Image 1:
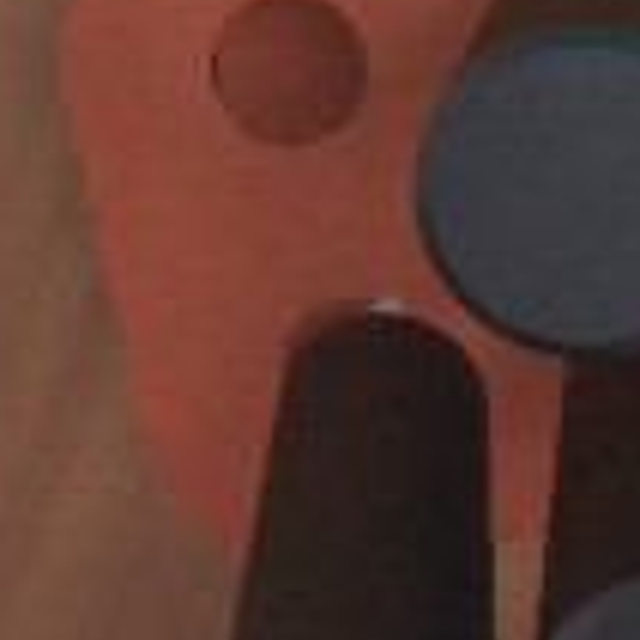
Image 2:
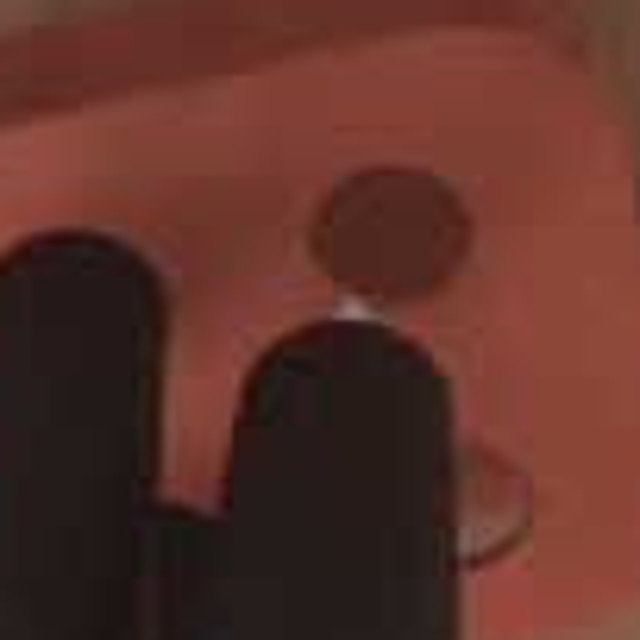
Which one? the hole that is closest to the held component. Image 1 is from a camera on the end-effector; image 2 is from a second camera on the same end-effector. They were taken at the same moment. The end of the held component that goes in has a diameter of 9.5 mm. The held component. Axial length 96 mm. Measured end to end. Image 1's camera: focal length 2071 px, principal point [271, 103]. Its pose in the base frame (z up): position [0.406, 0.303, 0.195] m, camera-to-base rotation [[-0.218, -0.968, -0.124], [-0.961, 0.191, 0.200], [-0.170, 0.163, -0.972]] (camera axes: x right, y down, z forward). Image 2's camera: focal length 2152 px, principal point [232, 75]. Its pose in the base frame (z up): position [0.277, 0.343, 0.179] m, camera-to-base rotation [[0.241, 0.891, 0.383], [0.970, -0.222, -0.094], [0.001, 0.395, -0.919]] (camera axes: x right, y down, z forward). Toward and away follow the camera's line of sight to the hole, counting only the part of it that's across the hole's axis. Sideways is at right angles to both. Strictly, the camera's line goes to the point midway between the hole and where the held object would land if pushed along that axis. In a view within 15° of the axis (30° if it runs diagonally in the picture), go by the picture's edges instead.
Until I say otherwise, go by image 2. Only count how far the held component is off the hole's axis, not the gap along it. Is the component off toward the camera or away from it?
away
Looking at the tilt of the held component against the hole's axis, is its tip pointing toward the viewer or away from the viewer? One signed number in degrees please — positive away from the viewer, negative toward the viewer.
7
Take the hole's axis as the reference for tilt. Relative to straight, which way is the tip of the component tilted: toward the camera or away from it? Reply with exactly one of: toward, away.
away
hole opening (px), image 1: [356, 374]
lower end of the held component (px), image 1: [391, 305]
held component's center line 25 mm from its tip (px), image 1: [380, 432]
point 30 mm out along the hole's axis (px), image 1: [302, 494]
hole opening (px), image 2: [390, 238]
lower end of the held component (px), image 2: [354, 308]
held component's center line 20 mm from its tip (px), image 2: [345, 412]
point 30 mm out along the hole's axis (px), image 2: [420, 440]
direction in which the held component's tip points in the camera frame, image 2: [0.09, -0.28, 0.96]
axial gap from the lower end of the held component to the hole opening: 0 mm
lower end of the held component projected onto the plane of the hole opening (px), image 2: [353, 306]
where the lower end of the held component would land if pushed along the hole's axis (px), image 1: [391, 304]
